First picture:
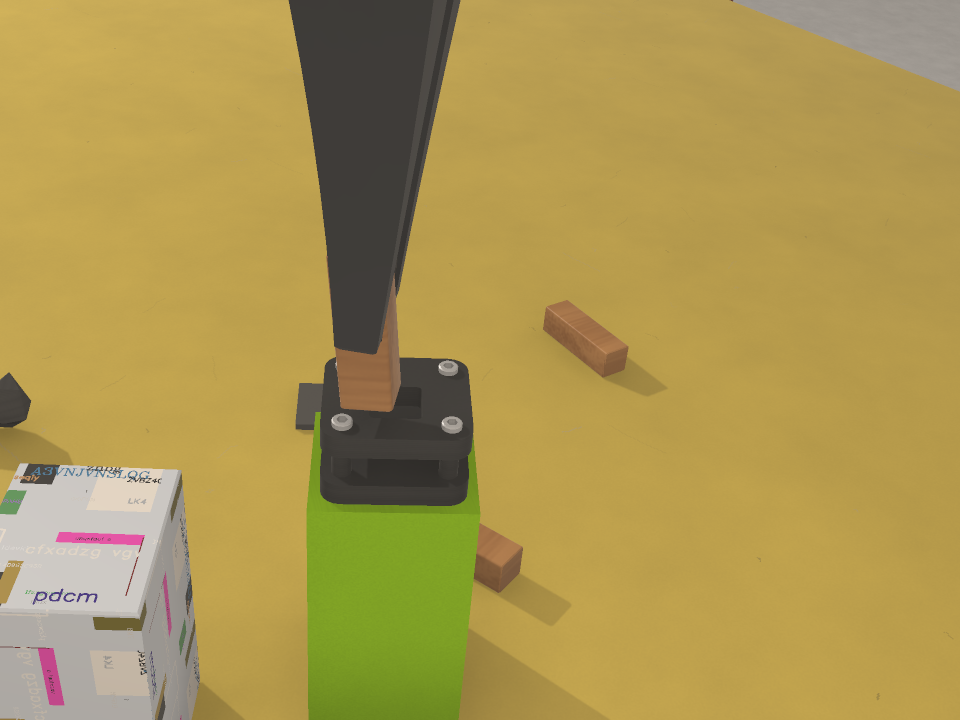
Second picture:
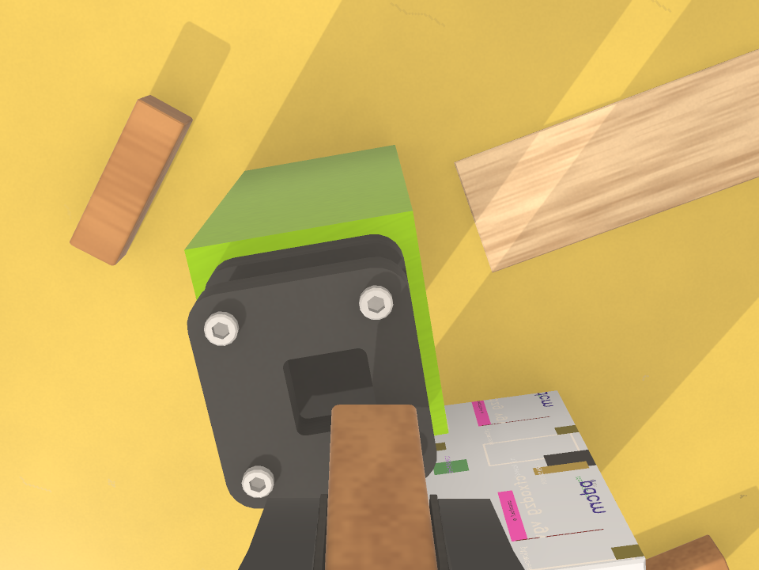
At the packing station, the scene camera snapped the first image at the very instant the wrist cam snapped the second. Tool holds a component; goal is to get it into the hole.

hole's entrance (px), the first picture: [395, 402]
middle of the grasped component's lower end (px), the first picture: [371, 395]
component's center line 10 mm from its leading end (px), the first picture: [368, 362]
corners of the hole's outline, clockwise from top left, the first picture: [369, 385], [421, 387], [422, 419], [368, 417]
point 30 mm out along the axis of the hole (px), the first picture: [400, 303]
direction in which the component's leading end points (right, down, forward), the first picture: [0.01, 0.82, 0.57]
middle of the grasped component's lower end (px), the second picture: [373, 439]
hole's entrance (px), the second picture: [331, 392]
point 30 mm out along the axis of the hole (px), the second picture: [323, 489]
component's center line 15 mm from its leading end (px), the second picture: [376, 497]
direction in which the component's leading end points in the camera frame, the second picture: [-0.03, -0.38, 0.93]
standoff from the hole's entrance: 6.2 mm
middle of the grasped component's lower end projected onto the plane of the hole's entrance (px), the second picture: [373, 422]
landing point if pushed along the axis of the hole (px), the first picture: [370, 415]

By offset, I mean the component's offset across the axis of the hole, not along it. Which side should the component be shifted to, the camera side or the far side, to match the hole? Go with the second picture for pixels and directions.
The camera side, 5.1 mm.

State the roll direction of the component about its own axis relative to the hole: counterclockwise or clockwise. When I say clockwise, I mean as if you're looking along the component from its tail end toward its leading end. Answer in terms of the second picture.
clockwise

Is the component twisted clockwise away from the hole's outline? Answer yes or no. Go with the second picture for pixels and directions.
Yes

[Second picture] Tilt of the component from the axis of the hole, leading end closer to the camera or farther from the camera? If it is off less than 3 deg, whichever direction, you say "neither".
closer

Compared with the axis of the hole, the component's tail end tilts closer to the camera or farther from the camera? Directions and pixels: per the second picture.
farther

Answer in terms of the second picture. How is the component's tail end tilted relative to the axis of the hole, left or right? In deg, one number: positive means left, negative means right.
-1

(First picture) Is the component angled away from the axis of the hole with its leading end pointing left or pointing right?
right

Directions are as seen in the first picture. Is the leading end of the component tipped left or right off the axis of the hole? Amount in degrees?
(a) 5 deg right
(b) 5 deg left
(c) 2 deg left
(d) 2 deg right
a
